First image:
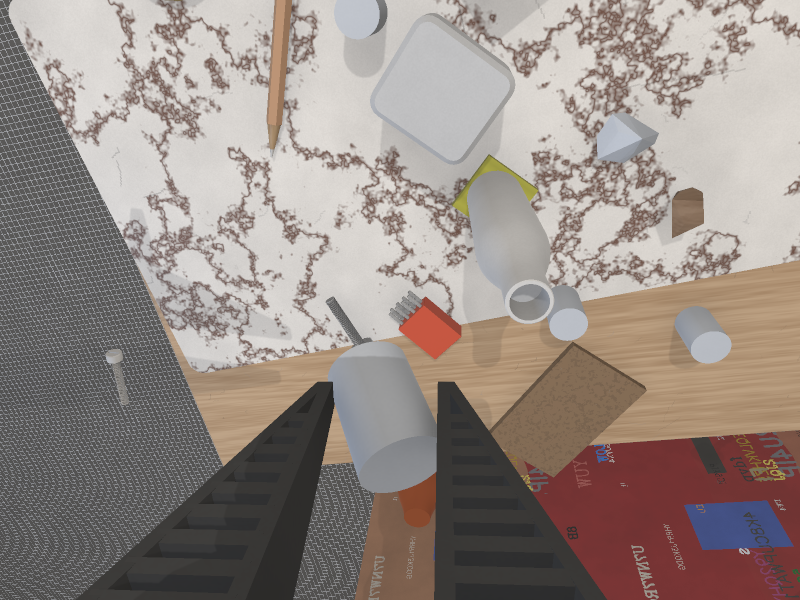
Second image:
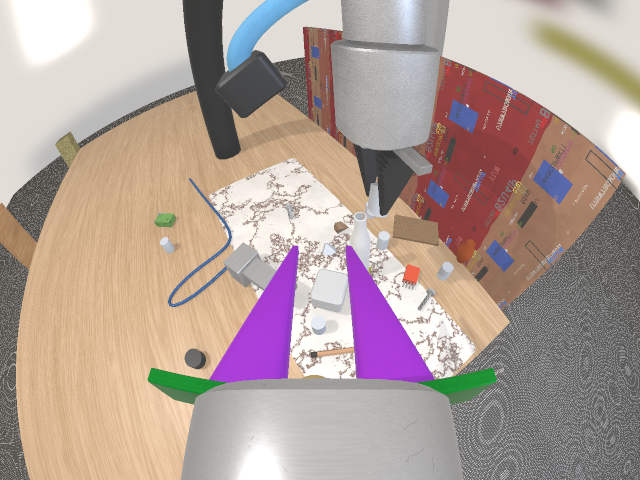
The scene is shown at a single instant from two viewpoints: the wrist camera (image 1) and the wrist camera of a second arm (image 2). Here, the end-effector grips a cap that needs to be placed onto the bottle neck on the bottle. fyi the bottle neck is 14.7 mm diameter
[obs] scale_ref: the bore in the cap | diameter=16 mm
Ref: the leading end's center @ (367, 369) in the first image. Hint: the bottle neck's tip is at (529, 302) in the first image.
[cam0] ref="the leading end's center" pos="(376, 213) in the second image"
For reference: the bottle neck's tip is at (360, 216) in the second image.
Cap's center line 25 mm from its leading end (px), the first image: (401, 459)
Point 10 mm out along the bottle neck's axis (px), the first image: (534, 317)
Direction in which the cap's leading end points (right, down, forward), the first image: [-0.31, -0.65, 0.69]
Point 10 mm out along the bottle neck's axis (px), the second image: (360, 209)
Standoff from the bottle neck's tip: 46 mm
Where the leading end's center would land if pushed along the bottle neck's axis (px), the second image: (374, 245)
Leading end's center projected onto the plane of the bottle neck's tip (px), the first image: (384, 290)
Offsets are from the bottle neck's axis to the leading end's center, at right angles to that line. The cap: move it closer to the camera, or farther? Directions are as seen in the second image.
Farther
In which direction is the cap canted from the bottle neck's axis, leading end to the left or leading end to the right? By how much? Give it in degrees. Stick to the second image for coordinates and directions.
Left, 6°
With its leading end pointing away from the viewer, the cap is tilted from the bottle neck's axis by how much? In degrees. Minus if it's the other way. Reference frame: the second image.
-28
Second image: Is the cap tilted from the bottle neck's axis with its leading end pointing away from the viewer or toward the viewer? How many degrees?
Toward, 28°
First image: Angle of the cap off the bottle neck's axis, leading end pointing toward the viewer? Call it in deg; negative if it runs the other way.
21
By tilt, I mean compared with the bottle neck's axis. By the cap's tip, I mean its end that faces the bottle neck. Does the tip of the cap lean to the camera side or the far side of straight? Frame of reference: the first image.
It leans to the camera side, by 21°.
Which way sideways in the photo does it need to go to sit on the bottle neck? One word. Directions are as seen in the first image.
right
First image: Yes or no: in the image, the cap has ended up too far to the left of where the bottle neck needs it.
Yes
